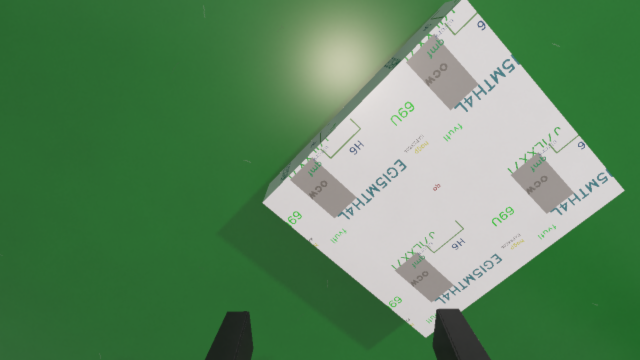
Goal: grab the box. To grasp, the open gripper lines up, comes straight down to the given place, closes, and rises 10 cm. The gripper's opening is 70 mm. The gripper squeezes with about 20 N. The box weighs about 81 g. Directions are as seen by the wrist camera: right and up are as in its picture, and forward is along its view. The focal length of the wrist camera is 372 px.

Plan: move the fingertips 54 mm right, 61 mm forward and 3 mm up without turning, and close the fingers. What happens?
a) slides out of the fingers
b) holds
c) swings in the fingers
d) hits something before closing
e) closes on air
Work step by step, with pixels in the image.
Open fingertips: (369, 279) and (497, 277)
Their height above the table: 9 mm
Way in: a finger hits the box at (373, 282).
Answer: d
